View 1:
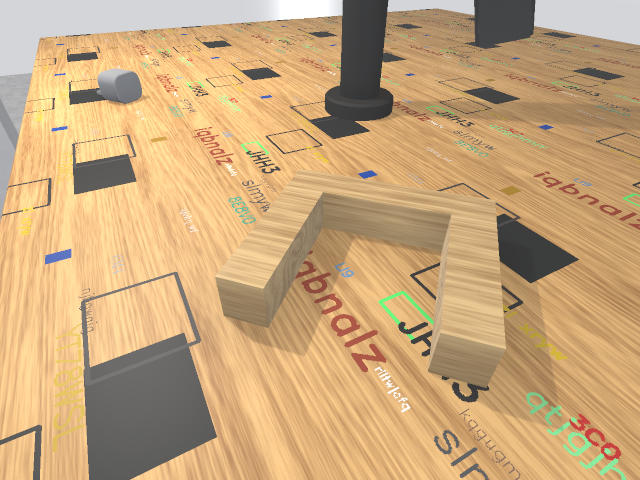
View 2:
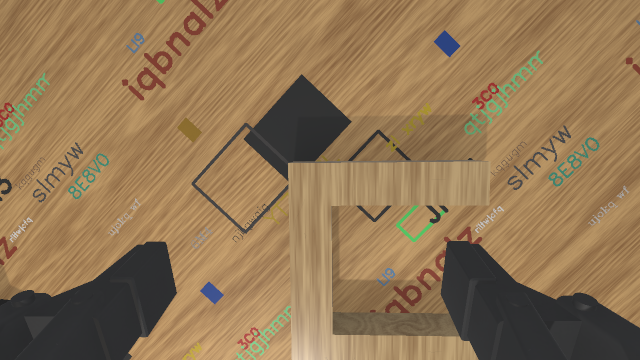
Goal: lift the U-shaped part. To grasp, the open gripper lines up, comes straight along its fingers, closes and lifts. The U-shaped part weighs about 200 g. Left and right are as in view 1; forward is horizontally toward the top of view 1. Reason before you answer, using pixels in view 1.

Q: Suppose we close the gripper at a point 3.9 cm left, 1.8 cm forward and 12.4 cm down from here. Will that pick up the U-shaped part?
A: Open fingertips: [374, 243] and [395, 179]
Their height above the table: 2.0 cm
Way in: clear.
The fingers overlap it by 1.4 cm from their tips.
Width at the pads: 2.8 cm
Once gripped, the pads press on it head-on.
Weight: about 200 g
Center of mass: [375, 241]
The pads can hold that.
Answer: Yes.
